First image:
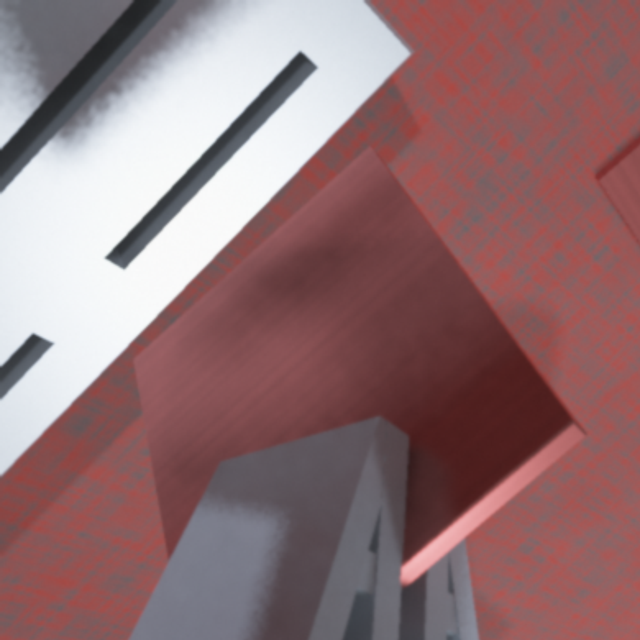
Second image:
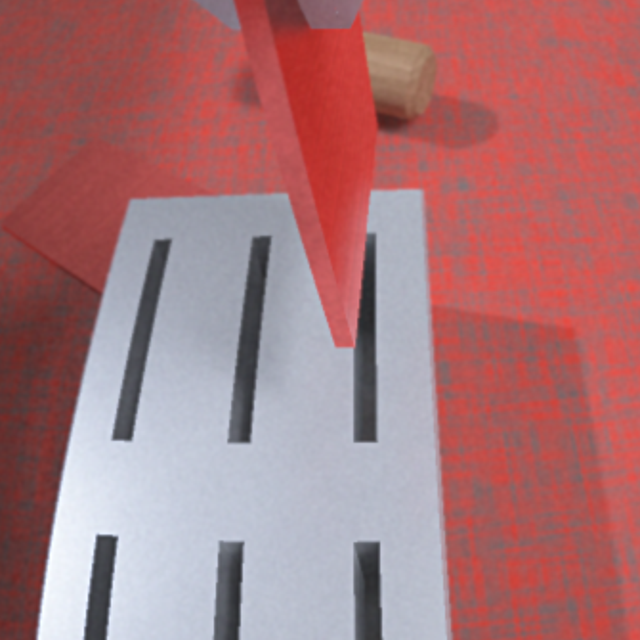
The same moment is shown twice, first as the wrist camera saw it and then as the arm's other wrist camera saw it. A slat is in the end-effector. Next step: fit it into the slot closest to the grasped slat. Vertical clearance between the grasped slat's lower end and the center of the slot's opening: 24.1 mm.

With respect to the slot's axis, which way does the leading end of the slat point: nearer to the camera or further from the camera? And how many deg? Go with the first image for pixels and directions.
5 degrees further

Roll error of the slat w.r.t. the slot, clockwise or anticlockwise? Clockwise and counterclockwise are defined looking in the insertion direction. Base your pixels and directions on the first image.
clockwise

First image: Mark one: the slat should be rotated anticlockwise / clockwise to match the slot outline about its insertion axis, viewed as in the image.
anticlockwise
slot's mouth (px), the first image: [209, 164]
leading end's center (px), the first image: [256, 259]
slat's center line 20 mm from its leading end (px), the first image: [293, 350]
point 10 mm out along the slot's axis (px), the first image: [226, 199]
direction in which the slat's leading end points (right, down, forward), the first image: [-0.40, -0.58, 0.71]
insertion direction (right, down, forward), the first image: [-0.45, -0.62, 0.65]
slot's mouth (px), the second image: [365, 328]
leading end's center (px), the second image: [358, 225]
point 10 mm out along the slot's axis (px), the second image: [361, 289]
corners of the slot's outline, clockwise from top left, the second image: [356, 233], [376, 232], [377, 442], [353, 442]
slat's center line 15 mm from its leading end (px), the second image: [340, 138]
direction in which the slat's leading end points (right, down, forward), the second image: [0.06, 0.65, 0.76]
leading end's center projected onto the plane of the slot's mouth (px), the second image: [368, 328]
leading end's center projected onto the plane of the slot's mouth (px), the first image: [211, 167]
